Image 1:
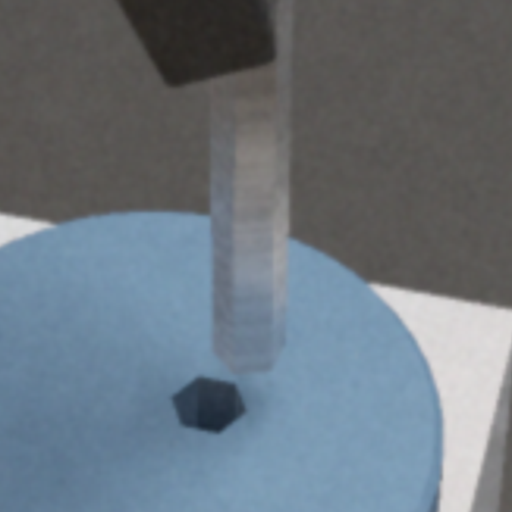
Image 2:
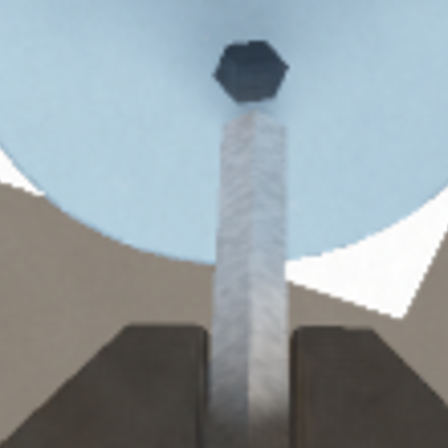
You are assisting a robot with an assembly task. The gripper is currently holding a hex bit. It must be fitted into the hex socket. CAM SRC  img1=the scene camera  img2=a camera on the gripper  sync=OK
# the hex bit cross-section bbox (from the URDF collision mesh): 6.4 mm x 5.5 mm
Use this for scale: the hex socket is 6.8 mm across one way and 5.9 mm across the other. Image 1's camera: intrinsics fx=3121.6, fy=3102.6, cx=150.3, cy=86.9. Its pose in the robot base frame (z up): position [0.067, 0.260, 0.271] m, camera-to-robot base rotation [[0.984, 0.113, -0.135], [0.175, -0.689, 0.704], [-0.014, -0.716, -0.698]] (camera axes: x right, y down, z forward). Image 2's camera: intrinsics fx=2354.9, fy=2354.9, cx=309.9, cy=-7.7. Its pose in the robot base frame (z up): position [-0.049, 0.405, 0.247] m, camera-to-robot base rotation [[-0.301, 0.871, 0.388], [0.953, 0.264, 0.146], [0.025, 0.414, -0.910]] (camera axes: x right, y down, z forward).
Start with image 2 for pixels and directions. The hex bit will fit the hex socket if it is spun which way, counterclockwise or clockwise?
clockwise
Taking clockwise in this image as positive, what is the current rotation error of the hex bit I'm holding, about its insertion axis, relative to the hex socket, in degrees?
-21°
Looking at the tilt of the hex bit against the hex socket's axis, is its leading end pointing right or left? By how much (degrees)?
1 deg right
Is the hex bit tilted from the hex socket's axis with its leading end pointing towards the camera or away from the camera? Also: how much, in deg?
0 deg
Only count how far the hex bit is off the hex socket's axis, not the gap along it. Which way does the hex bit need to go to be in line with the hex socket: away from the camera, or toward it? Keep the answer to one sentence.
It needs to go toward the camera.
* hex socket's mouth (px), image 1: (208, 404)
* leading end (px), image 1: (248, 351)
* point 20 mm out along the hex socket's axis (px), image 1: (208, 248)
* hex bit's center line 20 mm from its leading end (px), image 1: (250, 192)
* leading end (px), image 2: (253, 140)
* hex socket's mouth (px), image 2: (250, 72)
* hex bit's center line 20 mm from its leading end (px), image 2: (251, 259)
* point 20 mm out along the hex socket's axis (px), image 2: (251, 182)
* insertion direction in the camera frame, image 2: [-0.02, -0.41, 0.91]
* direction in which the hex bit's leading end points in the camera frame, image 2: [-0.01, -0.41, 0.91]
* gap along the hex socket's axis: 6.2 mm
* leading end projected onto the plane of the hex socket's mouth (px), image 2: (253, 107)
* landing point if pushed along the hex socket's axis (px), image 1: (248, 398)
